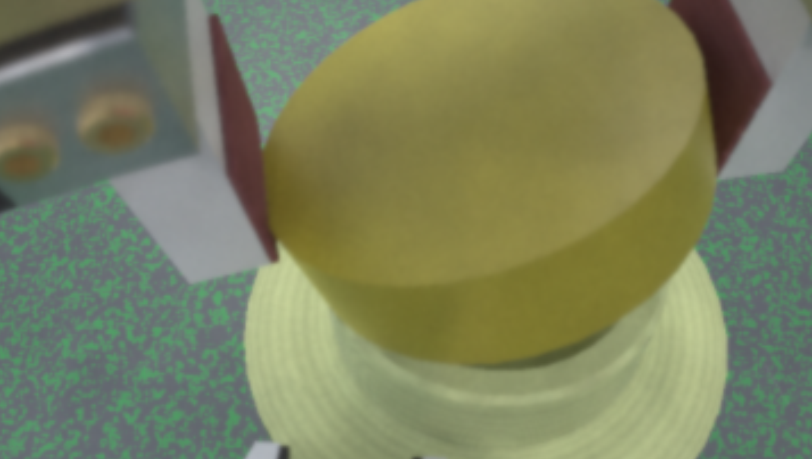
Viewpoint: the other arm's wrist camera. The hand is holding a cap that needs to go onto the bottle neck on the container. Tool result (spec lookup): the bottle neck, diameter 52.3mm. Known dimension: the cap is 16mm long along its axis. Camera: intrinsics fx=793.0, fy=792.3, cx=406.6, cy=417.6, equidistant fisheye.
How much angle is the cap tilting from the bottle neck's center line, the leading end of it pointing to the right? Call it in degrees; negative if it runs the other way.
20
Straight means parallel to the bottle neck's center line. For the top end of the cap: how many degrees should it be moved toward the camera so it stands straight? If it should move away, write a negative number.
+3°
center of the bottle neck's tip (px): [497, 241]
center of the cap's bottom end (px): [503, 185]
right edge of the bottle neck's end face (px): [664, 262]
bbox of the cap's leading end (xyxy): [313, 55, 716, 365]
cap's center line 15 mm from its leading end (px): [468, 102]
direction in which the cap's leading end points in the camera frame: [0.37, 0.46, 0.81]
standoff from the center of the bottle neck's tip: 13 mm
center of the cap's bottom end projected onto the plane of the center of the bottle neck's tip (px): [497, 241]
